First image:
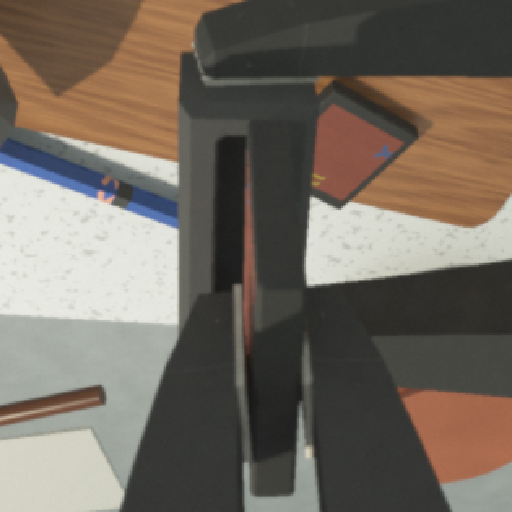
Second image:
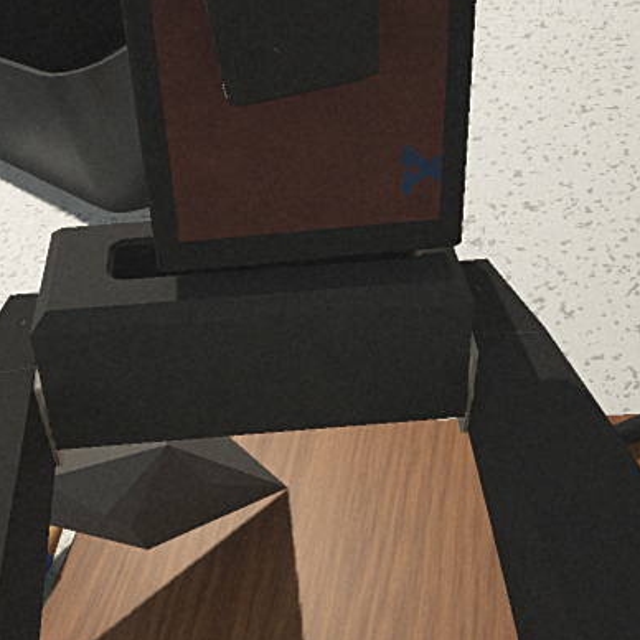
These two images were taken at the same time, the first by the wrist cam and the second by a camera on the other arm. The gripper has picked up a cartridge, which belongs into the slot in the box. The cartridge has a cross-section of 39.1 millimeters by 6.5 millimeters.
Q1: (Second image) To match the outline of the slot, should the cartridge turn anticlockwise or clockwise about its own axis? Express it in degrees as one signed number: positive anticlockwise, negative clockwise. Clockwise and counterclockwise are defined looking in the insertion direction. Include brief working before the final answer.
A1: Across its leading end, its midline runs from x=163, y=261 to x=451, y=235
Matched to the slot, that would run from x=163, y=259 to x=452, y=237
So it's rolled about 1° anticlockwise
Answer: -1

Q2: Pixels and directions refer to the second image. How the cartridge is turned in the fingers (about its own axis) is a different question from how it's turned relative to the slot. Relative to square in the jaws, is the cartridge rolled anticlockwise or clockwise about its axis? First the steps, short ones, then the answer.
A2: Across its leading end, its midline runs from x=163, y=261 to x=451, y=235
Square in the fingers, that would run from x=164, y=268 to x=448, y=229
So it's rolled about 5° clockwise
Answer: clockwise

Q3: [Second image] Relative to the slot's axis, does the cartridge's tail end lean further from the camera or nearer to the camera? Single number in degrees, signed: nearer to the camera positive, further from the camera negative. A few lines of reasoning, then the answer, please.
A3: Leading end at x=308, y=248
20 mm back along its center line: x=303, y=110
If it were straight, that would be at x=304, y=110
The difference has a component of 0.4 px further from the camera
At about 3.83 px/mm, that's 0.4 / 3.83 = 0.1 mm
Its tail end leans asin(0.1 / 20) = 0° that way
Answer: 0

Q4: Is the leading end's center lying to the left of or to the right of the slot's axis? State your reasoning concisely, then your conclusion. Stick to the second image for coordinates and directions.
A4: Leading end at x=308, y=248, slot at x=265, y=248
Gap along the axis ≈ 2.1 mm
Pushed straight in, it lands at x=309, y=261
Its miss has a component of 43.3 px to the right
Scale that way ≈ 7.54 px/mm
Offset = 43.3 / 7.54 = 5.7 mm
Answer: right

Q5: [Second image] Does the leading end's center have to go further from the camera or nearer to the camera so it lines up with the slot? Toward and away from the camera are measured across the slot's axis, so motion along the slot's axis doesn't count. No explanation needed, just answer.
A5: further

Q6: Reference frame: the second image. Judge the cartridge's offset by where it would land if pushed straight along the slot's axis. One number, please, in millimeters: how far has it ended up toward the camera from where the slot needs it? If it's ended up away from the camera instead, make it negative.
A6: +3.6 mm
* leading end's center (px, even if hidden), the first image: x=264, y=219
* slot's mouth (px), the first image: x=239, y=239
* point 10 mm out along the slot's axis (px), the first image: x=241, y=272
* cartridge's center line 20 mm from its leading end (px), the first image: x=269, y=290
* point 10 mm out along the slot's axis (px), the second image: x=261, y=184
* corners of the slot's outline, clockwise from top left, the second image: x=114, y=242, x=411, y=220, x=422, y=254, x=110, y=277
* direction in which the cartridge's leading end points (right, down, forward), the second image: [0.05, 0.83, 0.55]
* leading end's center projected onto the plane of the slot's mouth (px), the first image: x=263, y=213

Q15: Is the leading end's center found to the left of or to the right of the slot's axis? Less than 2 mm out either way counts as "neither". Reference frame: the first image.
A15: right

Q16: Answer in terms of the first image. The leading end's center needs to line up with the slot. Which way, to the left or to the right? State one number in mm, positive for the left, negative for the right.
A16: 4.4
